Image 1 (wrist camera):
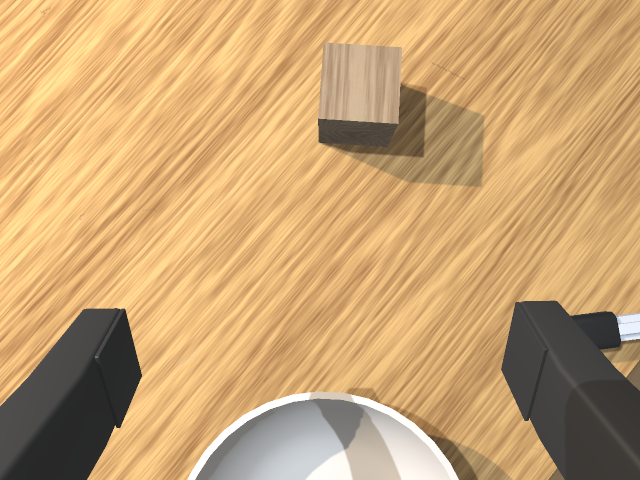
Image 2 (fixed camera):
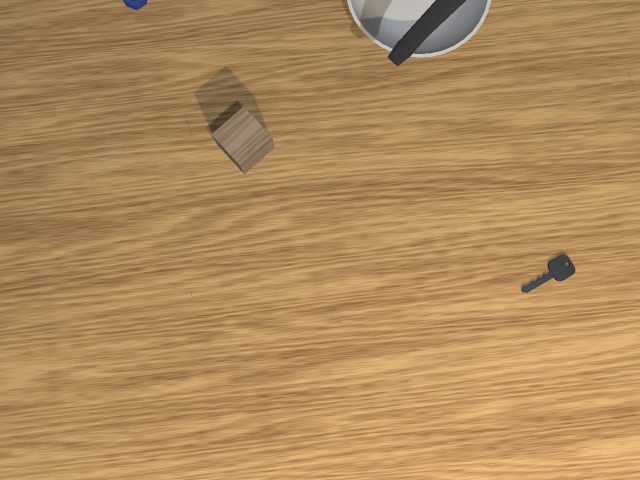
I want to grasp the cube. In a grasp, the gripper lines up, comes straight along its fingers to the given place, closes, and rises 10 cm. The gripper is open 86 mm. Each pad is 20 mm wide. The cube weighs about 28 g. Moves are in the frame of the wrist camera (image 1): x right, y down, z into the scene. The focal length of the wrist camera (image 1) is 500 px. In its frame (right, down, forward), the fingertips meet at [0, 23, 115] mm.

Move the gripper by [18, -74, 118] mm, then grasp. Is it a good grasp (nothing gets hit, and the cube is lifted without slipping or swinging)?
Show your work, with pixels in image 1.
Open fingertips: [267, 133] and [451, 130]
Their height above the table: 27 mm
Way in: clear.
The fingers overlap it by 7 mm from their tips.
Width at the pads: 36 mm
Once gripped, the pads press on it head-on.
Weight: about 28 g
Center of mass: [357, 98]
The pads can hold that.
Answer: Yes.
